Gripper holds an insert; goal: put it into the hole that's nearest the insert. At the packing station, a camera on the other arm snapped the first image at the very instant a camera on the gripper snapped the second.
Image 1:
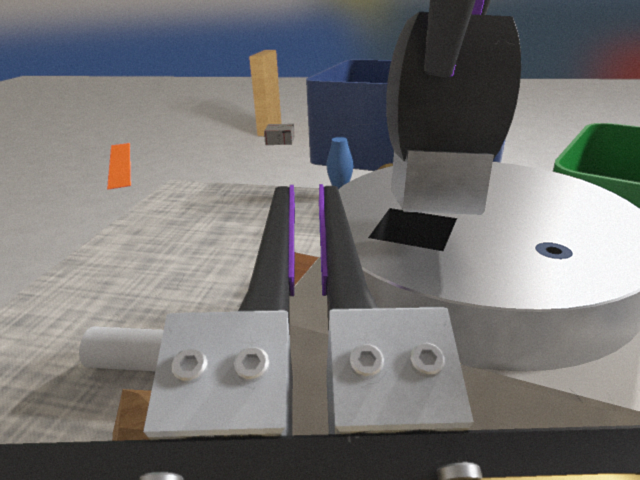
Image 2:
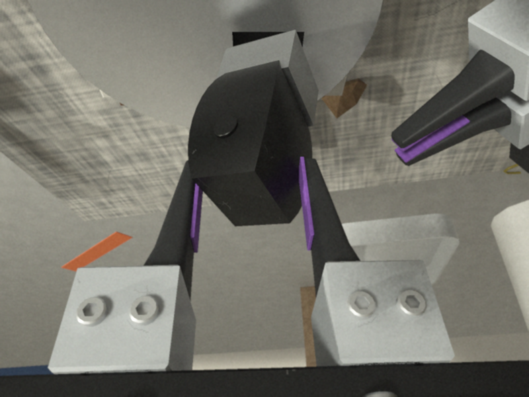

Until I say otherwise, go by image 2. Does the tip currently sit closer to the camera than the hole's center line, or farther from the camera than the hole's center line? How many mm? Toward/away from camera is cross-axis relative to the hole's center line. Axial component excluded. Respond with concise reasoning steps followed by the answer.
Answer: Image 2: tip at (274, 67), hole at (267, 61)
Image 1: tip at (433, 203), hole at (414, 227)
Let g be the gap along the axis, d the offset away from image 2's camera, and s the offset to the right in image 2
s ≈ 2.0 mm
In image 2 it looks 1.8 mm out along the axis: 0.63 g + 0.77 d - 0.01 s = 1.8
In image 1 it looks 7.0 mm out along the axis: 0.89 g + 0.06 d - 0.46 s = 7.0
Solving: g = 9.2 mm, d = -5.2 mm
Answer: Closer, 5.2 mm
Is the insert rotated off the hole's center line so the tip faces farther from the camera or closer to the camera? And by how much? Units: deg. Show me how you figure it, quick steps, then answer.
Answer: Tip at (274, 67)
30 mm back along its center line: (256, 146)
If it were straight, that would be at (279, 148)
The difference has a component of 1.1 px closer to the camera
At about 2.51 px/mm, that's 1.1 / 2.51 = 0.4 mm
Its back end leans asin(0.4 / 30) = 1° that way, so its tip points farther from the camera
Answer: Farther, 1°
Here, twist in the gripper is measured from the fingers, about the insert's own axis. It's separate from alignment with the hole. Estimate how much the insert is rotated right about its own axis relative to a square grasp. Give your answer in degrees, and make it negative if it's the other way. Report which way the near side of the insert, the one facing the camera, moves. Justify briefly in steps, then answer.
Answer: Across its tip, its midline runs from (244, 75) to (306, 60)
Square in the fingers, that would run from (240, 63) to (308, 72)
So it's rolled about 24° left
Answer: -24
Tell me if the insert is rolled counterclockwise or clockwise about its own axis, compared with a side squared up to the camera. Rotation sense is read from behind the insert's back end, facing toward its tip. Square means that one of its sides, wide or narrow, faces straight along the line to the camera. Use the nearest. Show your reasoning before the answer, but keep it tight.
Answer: Across its tip, its midline runs from (244, 75) to (306, 60)
Square to the camera, that would run from (241, 59) to (307, 76)
So it's rolled about 32° counterclockwise
Answer: Counterclockwise
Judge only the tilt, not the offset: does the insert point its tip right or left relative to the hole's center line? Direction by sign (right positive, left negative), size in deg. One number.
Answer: 11
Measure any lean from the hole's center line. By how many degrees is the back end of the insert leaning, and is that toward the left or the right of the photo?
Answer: 11°, toward the left.
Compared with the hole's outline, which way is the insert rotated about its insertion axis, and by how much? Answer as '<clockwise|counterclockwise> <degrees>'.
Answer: counterclockwise 24
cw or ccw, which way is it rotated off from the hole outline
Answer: ccw
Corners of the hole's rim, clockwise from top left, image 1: (389, 207), (457, 218), (443, 251), (367, 238)
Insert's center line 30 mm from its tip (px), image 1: (447, 89)
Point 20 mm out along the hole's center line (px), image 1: (418, 162)
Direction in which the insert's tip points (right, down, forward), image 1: [-0.05, 0.95, 0.32]
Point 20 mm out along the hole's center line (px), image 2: (269, 107)
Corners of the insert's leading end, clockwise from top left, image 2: (229, 47), (295, 29), (316, 86), (257, 99)
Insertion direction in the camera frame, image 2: [-0.03, -0.86, 0.52]
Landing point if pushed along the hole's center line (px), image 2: (273, 47)
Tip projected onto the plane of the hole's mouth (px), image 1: (431, 233)
